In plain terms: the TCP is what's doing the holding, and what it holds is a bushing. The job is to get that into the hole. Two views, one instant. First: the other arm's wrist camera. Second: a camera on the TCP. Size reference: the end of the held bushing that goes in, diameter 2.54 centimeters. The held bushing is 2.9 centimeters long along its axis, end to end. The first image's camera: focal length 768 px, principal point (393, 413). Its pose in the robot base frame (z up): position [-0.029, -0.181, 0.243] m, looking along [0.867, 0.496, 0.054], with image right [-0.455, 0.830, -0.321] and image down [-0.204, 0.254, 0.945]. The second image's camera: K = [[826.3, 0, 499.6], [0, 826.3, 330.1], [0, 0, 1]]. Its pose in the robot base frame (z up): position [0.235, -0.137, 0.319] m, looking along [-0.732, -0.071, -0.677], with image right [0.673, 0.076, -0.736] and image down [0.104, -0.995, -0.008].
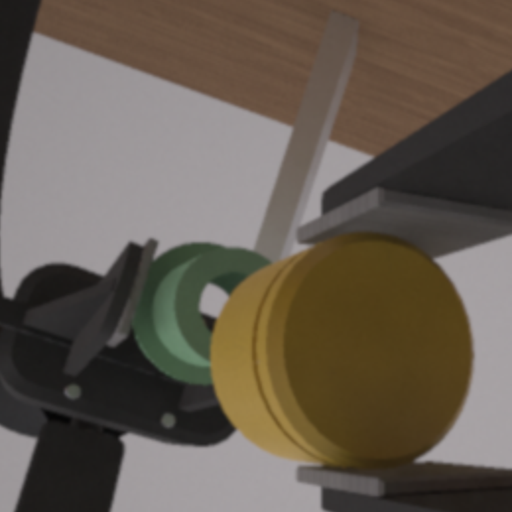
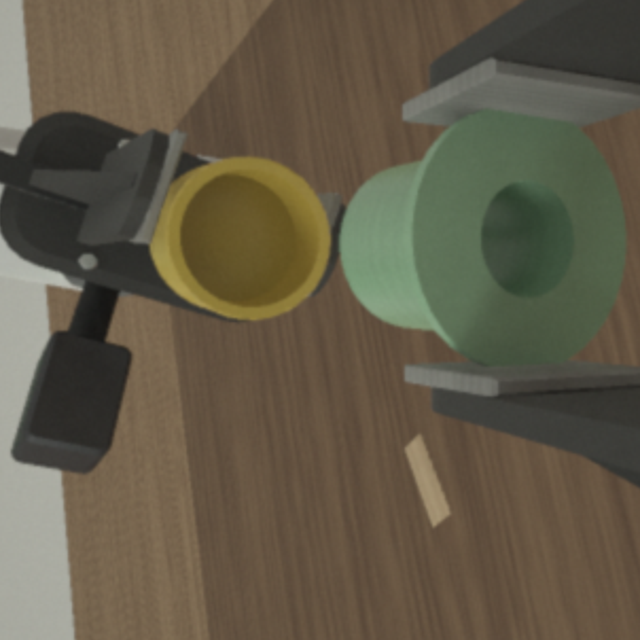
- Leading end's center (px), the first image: (236, 308)
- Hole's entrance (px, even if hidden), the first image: (307, 361)
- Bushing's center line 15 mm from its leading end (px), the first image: (218, 311)
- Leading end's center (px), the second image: (415, 247)
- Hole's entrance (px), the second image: (252, 238)
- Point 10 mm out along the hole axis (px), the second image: (265, 239)
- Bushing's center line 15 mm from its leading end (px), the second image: (467, 243)
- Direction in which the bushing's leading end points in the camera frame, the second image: [-0.58, -0.05, 0.81]
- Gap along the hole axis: 44.5 mm
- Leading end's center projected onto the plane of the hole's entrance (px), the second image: (324, 244)
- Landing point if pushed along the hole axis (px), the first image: (329, 275)
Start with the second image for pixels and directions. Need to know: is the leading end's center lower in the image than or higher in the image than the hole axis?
Lower
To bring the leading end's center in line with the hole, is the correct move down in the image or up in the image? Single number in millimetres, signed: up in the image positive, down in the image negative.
0.7
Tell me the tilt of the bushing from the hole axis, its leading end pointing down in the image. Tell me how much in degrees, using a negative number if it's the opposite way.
3
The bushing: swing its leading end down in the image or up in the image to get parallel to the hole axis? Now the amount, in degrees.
3° up
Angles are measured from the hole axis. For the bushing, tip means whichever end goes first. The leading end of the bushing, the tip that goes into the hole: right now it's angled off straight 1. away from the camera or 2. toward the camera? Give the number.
2
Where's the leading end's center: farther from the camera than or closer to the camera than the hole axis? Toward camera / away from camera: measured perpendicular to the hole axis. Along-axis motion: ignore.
Farther
